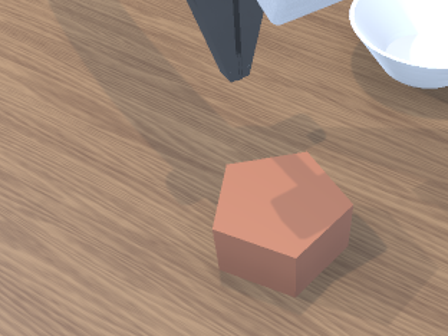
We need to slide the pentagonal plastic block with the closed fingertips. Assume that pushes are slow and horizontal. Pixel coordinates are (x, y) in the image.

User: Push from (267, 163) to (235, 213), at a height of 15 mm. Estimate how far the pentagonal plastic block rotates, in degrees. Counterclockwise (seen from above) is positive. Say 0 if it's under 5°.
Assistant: 31

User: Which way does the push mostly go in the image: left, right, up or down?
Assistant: down
